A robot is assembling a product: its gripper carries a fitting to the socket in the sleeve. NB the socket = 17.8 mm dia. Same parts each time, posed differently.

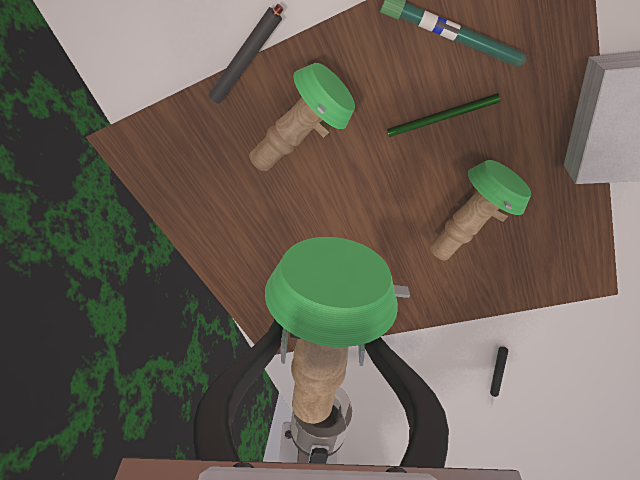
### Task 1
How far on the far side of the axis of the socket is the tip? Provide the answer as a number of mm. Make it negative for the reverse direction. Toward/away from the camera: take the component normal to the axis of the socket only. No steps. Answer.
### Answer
-6.9

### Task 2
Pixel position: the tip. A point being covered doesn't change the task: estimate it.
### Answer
(311, 405)

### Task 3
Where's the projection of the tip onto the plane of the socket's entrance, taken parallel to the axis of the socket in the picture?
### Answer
(309, 419)

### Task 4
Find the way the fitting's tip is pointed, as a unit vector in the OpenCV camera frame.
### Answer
[-0.12, 0.81, 0.57]

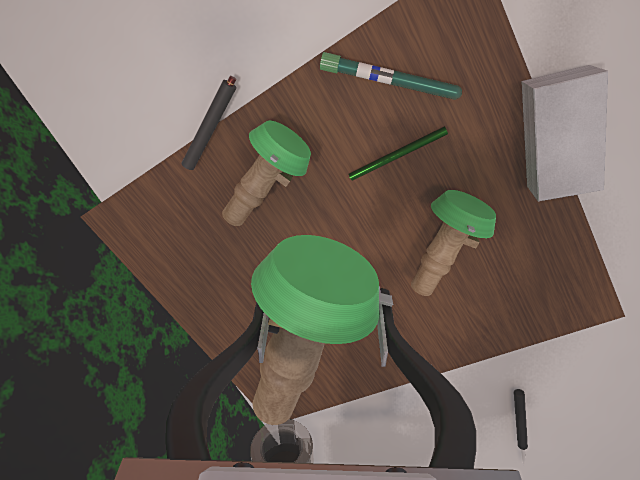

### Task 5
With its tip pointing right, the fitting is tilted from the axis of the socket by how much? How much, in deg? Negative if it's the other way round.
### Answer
-18.5

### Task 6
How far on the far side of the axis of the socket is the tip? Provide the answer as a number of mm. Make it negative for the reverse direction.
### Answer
+4.4

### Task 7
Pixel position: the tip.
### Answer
(272, 407)

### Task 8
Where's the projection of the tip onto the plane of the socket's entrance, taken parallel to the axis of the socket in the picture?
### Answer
(276, 438)

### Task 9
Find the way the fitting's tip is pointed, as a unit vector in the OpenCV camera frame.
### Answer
[-0.29, 0.81, 0.51]

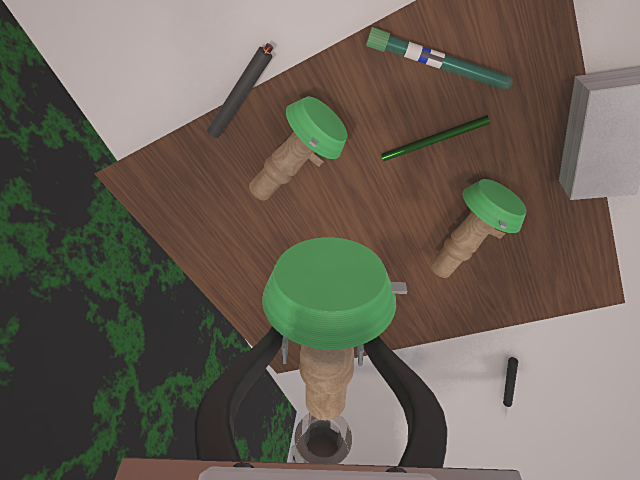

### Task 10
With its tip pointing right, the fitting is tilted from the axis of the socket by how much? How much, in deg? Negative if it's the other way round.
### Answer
+2.2

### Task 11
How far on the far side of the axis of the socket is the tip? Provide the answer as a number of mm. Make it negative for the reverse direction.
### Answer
+2.1

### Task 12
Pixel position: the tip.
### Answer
(325, 402)

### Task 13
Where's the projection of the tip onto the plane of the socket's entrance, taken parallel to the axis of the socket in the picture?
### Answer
(322, 432)

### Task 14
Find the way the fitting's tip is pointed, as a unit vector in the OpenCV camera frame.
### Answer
[-0.01, 0.80, 0.60]

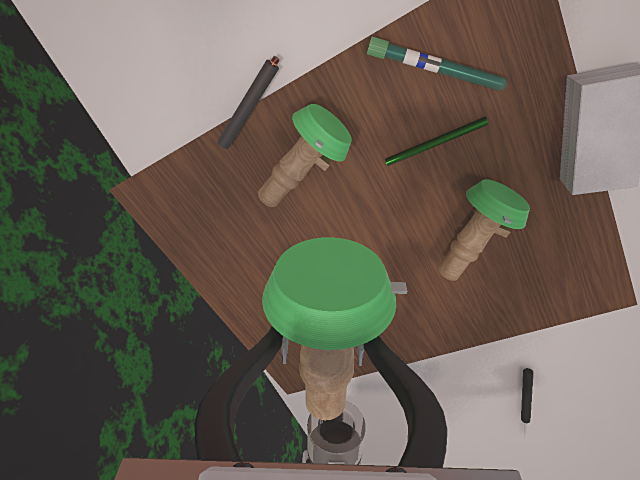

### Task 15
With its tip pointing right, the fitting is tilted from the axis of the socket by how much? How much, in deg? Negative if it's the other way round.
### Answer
0.0

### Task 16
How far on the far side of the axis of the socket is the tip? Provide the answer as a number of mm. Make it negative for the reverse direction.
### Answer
-3.1

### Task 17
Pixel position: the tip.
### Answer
(325, 402)

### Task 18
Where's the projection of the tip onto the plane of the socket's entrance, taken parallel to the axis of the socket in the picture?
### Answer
(324, 430)

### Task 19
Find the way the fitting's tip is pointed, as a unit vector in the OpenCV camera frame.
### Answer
[-0.01, 0.80, 0.60]

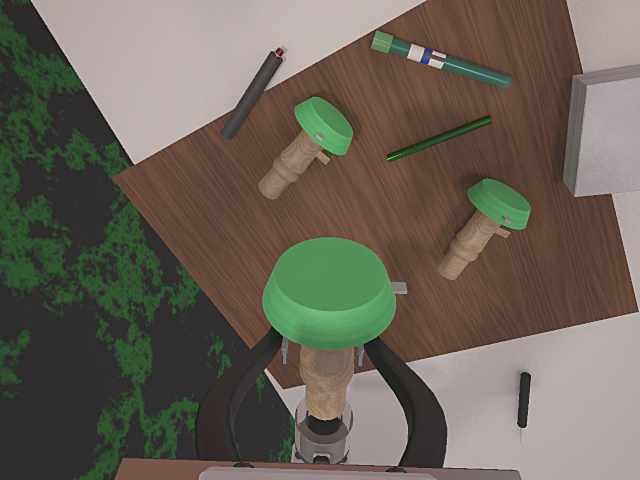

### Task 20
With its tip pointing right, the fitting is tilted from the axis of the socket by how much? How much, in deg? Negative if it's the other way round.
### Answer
+1.1

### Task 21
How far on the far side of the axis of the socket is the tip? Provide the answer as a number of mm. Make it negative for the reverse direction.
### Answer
-4.8

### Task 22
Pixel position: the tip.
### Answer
(325, 402)

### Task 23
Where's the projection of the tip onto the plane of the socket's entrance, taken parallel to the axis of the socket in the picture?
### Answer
(323, 425)

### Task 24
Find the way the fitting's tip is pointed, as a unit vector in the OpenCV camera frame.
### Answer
[-0.01, 0.80, 0.60]
